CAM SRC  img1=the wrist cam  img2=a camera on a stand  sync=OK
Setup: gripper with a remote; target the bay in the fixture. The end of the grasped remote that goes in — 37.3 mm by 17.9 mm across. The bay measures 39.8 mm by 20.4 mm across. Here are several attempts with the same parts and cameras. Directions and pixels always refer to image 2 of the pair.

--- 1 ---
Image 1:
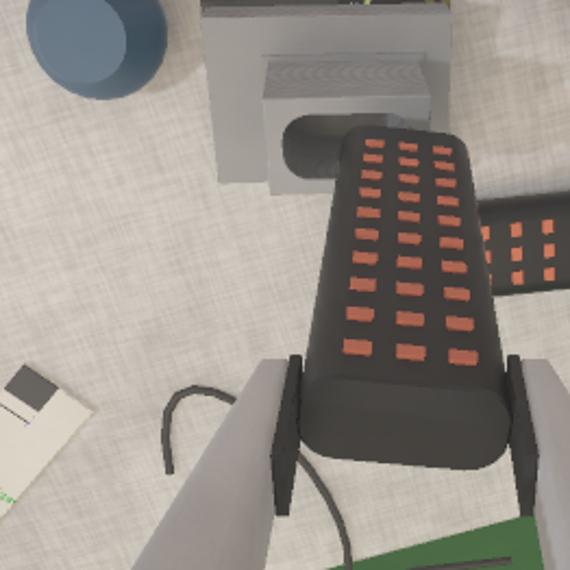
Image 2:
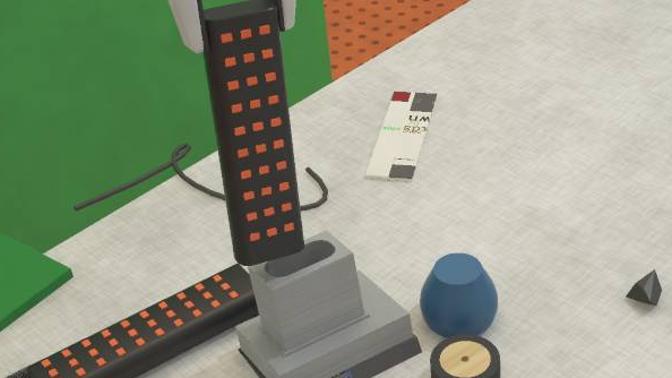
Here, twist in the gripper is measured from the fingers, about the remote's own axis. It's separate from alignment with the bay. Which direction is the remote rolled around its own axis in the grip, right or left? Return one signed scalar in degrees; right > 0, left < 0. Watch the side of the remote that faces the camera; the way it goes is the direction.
-6.5

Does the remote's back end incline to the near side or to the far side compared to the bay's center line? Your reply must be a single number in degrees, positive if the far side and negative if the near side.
1.5

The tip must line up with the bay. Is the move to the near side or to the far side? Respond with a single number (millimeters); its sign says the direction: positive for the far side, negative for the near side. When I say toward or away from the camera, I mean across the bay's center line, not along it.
6

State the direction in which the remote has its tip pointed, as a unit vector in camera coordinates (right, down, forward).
[0.05, 0.86, 0.51]

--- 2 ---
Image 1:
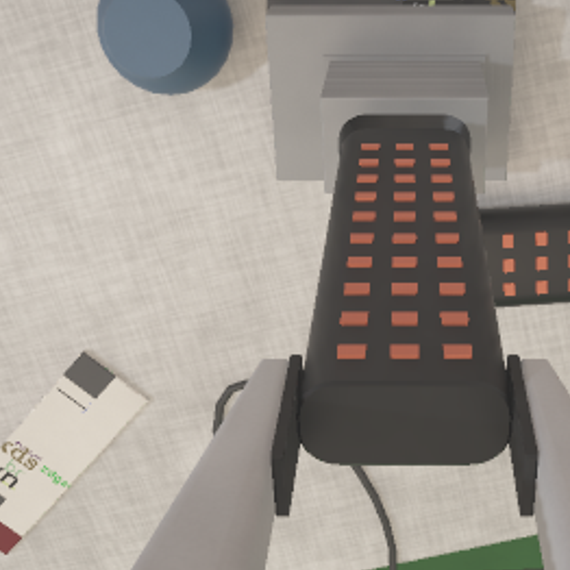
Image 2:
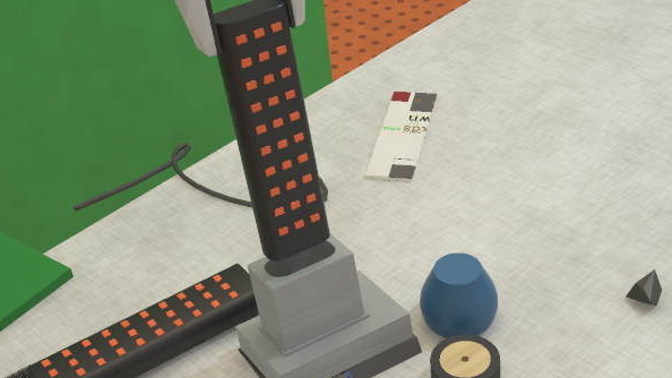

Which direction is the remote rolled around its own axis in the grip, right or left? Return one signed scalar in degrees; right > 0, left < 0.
0.0

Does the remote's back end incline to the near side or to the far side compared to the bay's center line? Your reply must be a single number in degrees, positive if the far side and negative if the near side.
0.0

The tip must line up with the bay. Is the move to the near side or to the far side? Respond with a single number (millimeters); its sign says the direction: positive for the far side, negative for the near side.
0

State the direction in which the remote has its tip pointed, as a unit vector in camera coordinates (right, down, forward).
[0.12, 0.83, 0.54]

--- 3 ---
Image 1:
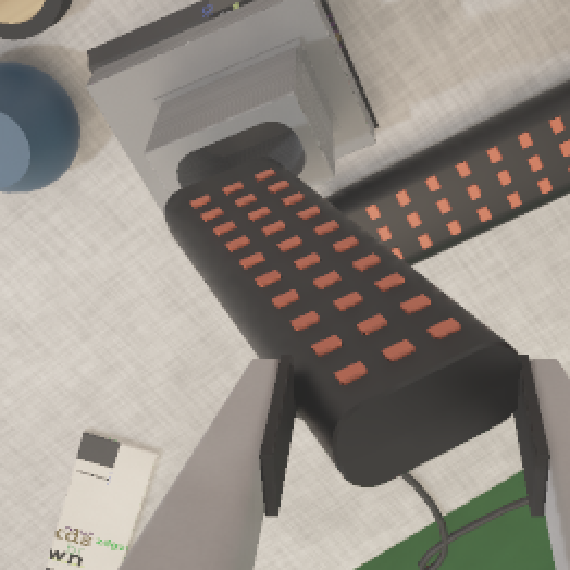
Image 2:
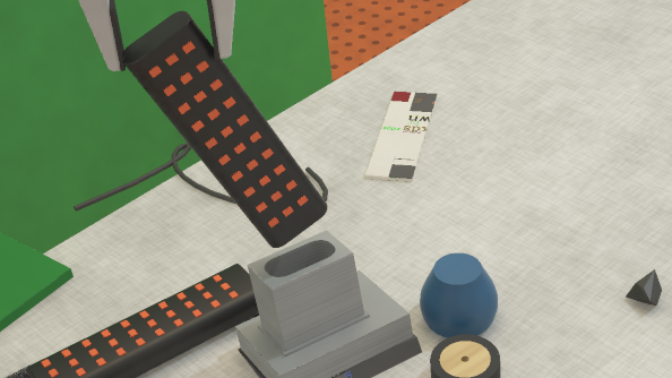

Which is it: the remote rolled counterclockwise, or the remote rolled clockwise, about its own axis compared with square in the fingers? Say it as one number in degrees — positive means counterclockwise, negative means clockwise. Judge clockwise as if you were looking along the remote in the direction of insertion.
15.7

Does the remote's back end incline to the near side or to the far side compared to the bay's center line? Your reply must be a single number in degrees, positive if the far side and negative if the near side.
-8.7

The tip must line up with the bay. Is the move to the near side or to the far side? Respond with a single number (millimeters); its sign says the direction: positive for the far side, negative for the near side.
-1

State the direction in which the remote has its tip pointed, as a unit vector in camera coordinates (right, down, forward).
[0.42, 0.63, 0.66]

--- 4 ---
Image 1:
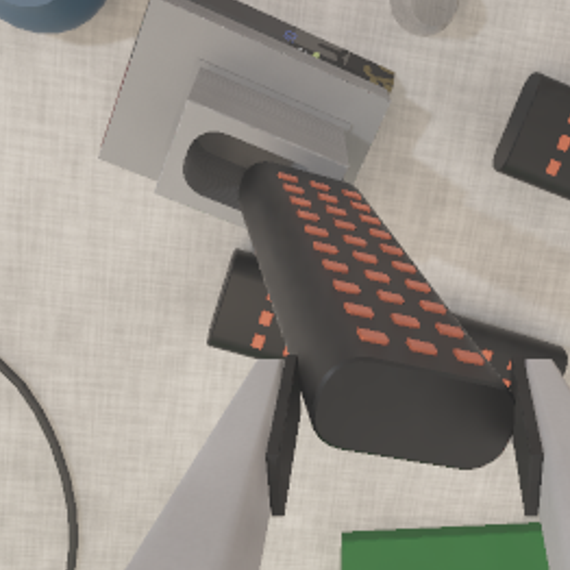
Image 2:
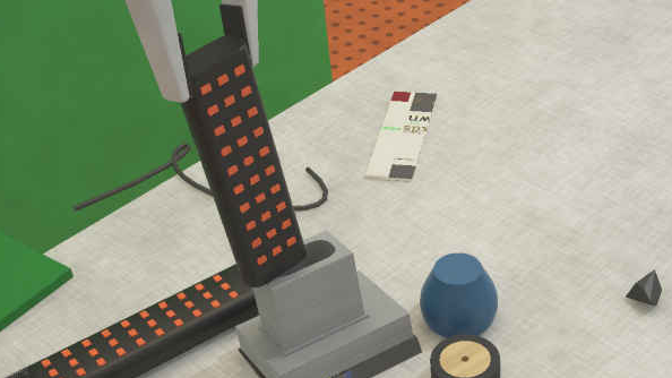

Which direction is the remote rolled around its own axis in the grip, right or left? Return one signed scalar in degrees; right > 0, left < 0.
-18.9

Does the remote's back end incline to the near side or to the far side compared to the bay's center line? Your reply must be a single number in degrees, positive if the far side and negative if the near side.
-8.4

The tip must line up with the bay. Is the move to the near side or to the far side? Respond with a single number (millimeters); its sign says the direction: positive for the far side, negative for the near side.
6

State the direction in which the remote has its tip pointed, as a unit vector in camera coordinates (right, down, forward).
[0.15, 0.73, 0.66]

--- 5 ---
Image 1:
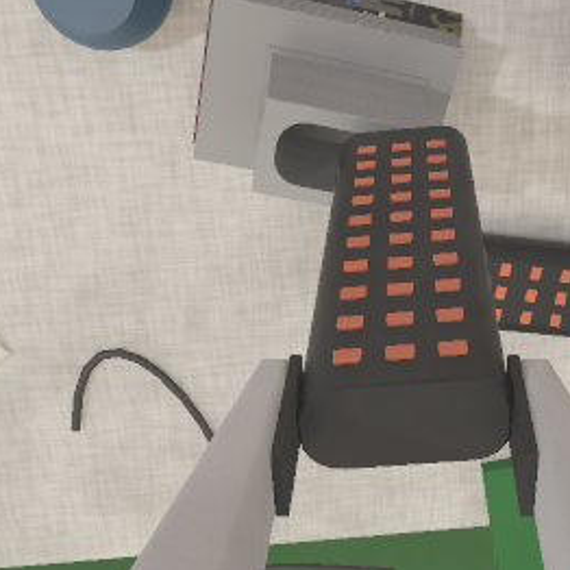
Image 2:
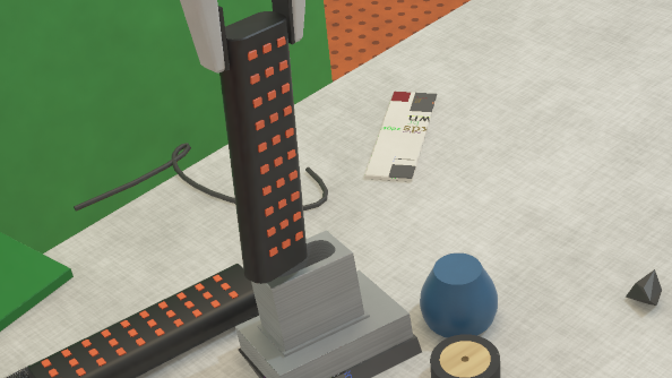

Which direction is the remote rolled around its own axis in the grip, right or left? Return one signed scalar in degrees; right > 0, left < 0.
5.1

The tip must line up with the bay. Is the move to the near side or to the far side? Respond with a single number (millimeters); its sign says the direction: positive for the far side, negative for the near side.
14

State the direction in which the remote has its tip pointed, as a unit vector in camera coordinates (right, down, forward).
[0.02, 0.85, 0.53]
